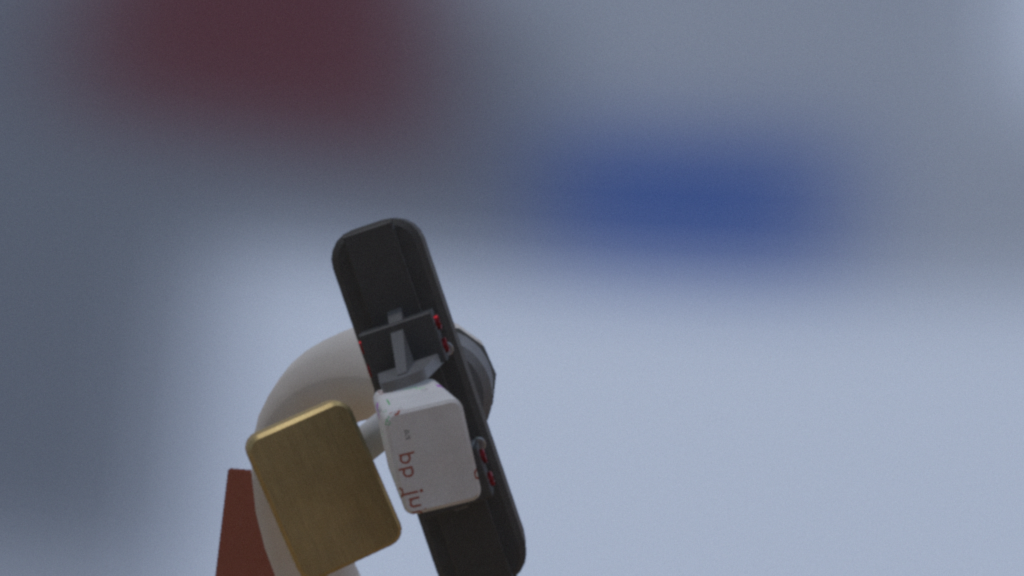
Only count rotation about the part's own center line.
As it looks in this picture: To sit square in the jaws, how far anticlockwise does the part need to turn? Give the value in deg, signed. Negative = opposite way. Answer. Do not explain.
6
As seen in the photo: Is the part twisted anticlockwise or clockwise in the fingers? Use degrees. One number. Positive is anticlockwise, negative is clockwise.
-6
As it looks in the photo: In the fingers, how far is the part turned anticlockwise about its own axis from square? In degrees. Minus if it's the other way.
-6
